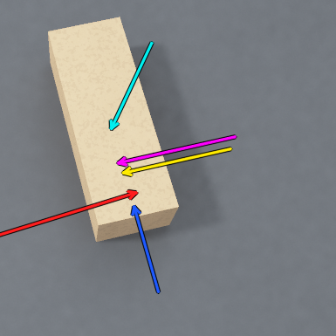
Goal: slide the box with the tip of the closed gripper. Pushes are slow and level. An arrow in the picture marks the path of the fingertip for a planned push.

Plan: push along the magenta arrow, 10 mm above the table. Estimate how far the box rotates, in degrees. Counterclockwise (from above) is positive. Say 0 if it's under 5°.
-26
